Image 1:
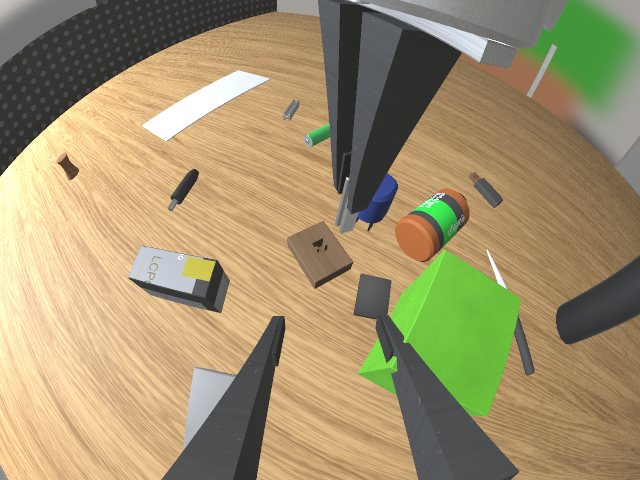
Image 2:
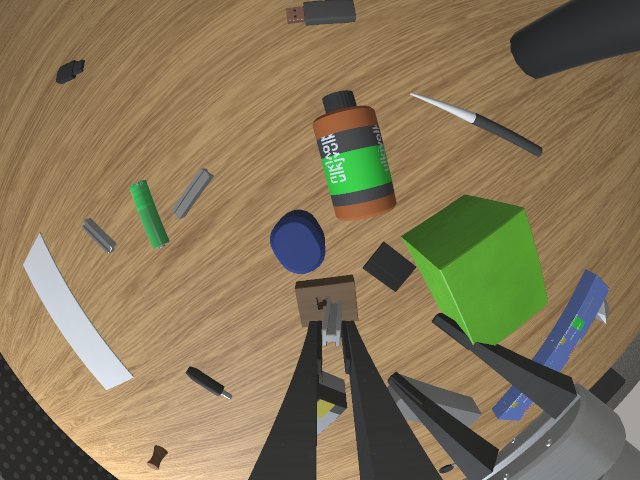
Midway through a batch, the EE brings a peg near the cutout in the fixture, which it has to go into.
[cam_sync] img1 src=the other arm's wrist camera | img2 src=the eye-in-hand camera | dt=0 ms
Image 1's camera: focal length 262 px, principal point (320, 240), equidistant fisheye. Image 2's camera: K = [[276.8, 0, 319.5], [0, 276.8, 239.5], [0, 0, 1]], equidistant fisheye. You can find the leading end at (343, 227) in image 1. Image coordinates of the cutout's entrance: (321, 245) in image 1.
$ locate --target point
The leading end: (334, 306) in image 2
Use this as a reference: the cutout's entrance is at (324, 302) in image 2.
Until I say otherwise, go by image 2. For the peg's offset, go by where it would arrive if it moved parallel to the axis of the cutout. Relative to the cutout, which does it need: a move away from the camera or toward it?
away

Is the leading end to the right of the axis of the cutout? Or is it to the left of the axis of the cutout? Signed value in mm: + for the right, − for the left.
+6.5

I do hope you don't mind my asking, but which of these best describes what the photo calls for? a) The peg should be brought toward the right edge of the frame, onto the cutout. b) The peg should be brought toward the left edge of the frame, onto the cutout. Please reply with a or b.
b

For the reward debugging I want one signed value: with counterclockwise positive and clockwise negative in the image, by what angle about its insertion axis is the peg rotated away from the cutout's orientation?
-8°

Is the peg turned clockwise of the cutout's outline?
Yes.

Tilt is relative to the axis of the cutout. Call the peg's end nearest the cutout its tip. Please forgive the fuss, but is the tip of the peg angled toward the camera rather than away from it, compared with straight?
No

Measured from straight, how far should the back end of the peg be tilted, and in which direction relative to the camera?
6°, away from the camera

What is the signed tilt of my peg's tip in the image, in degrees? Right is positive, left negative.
5°
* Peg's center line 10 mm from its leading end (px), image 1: (346, 216)
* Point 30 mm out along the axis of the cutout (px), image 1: (324, 222)
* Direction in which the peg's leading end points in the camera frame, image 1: [-0.12, 0.61, 0.79]
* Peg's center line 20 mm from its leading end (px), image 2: (333, 321)
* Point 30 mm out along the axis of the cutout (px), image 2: (324, 325)
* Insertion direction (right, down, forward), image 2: [0.00, -0.24, 0.97]
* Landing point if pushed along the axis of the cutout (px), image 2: (333, 288)
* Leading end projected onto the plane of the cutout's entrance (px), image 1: (338, 247)
